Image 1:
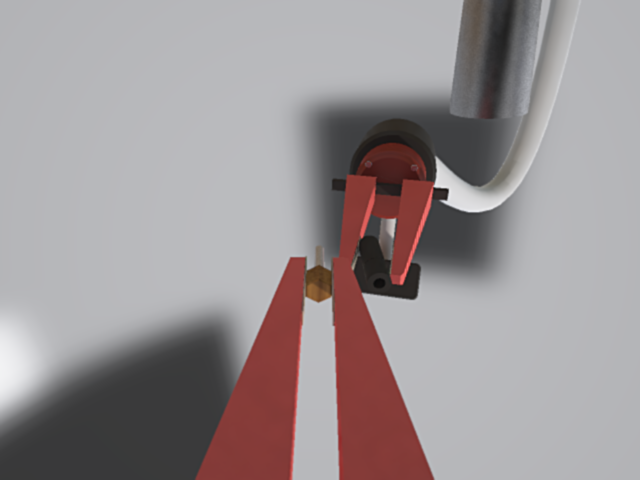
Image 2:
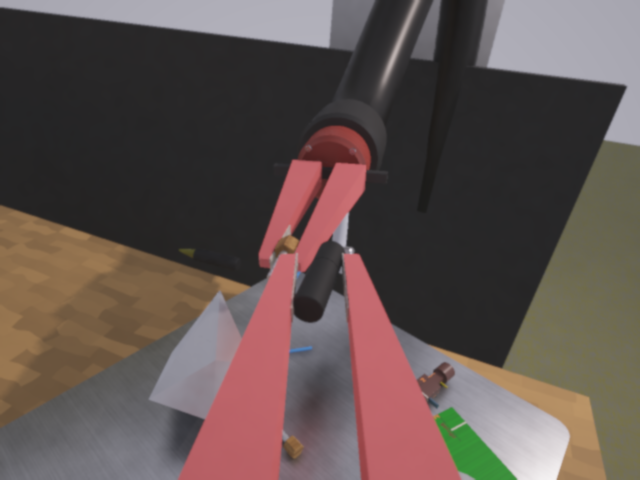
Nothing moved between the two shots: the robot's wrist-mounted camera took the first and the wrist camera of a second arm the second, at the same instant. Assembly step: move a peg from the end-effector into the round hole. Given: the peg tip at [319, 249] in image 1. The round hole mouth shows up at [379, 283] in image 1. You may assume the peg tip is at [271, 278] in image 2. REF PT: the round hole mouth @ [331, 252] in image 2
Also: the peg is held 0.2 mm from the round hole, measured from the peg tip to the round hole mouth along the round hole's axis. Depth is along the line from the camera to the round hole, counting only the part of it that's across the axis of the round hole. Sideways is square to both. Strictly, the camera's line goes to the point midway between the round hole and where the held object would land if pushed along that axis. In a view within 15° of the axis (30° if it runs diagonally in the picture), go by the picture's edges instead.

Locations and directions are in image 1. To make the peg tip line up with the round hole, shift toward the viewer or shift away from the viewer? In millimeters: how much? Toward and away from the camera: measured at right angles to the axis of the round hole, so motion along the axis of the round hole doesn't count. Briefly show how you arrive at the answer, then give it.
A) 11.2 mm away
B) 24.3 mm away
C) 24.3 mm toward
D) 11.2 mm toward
Tip at [319, 249], round hole at [379, 283]
Gap along the axis ≈ 0.2 mm
Pushed straight in, it lands at [319, 249]
Its miss has a component of 44.0 px toward the viewer
Scale that way ≈ 1.81 px/mm
Offset = 44.0 / 1.81 = 24.3 mm
Answer: B

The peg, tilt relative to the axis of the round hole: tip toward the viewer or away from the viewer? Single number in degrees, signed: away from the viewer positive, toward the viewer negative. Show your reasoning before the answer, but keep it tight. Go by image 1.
Tip at [319, 249]
30 mm back along its center line: [318, 287]
If it were straight, that would be at [321, 285]
The difference has a component of 1.3 px away from the viewer
At about 2.12 px/mm, that's 1.3 / 2.12 = 0.6 mm
Its back end leans asin(0.6 / 30) = 1° that way, so its tip points toward the viewer
Answer: -1

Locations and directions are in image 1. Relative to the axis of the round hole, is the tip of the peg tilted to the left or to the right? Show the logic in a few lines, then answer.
Tip at [319, 249]
30 mm back along its center line: [318, 287]
If it were straight, that would be at [321, 285]
The difference has a component of 2.7 px to the left
At about 2.53 px/mm, that's 2.7 / 2.53 = 1.1 mm
Its back end leans asin(1.1 / 30) = 2° that way, so its tip points to the right
Answer: Right

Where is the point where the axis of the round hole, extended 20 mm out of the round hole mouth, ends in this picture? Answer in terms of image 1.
[386, 308]

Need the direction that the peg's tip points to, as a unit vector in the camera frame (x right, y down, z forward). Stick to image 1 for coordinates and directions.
[0.01, -0.49, 0.87]

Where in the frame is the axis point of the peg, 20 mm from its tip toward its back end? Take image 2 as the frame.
[283, 256]

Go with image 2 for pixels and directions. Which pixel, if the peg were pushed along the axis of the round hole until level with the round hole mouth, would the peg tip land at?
[270, 278]

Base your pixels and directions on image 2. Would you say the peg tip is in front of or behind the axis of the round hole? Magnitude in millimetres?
29.6 mm behind

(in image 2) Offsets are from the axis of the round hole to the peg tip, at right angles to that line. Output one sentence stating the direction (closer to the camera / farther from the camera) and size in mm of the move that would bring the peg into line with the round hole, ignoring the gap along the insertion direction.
Move it 29.6 mm closer to the camera.

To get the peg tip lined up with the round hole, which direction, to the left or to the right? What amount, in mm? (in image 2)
18.8 mm right

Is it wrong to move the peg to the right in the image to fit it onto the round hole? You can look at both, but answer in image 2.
No
